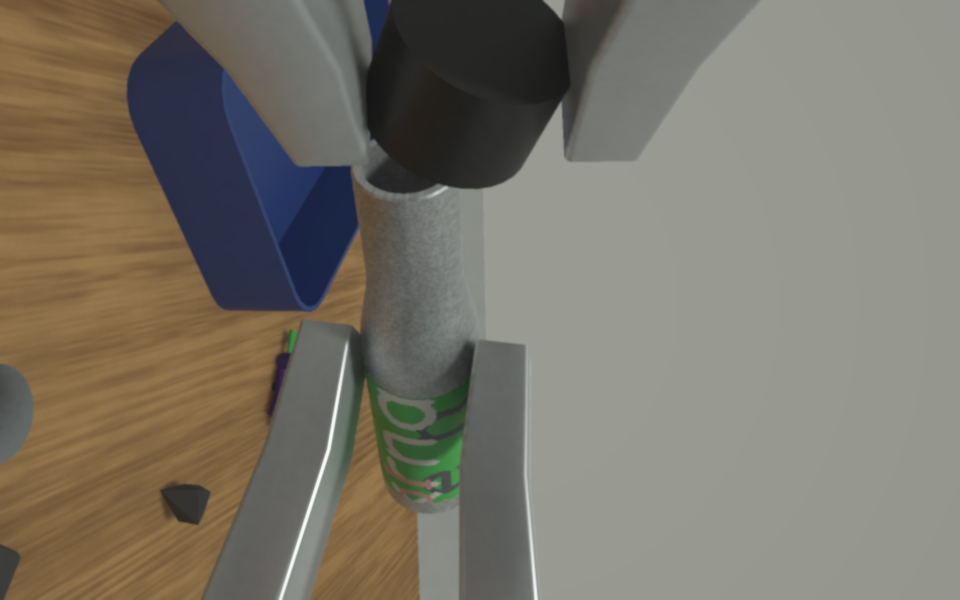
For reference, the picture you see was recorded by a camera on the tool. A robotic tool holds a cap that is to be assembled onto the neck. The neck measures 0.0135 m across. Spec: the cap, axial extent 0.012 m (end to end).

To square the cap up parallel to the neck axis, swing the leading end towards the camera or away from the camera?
towards
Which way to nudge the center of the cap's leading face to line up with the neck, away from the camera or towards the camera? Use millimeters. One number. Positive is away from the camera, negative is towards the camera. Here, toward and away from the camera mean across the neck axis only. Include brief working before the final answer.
Leading end at x=446, y=120, neck at x=405, y=163
Gap along the axis ≈ 12.6 mm
Pushed straight on, it lands at x=450, y=209
Its miss has a component of 47.7 px towards the camera
Scale that way ≈ 5.5 px/mm
Offset = 47.7 / 5.5 = 8.7 mm
=> 8.7
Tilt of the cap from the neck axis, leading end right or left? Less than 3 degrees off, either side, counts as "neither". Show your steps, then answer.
Leading end at x=446, y=120
10 mm back along its center line: x=479, y=50
If it were straight, that would be at x=443, y=36
The difference has a component of 34.5 px right
At about 10.28 px/mm, that's 34.5 / 10.28 = 3.4 mm
Its tail end leans asin(3.4 / 10) = 20° that way, so its leading end points left
=> left
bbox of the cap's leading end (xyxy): [360, 56, 528, 190]
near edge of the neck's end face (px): x=407, y=200
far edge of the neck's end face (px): x=404, y=130
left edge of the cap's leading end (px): x=359, y=103
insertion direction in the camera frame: [0.00, 0.66, 0.75]
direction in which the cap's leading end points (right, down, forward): [-0.34, 0.52, 0.78]
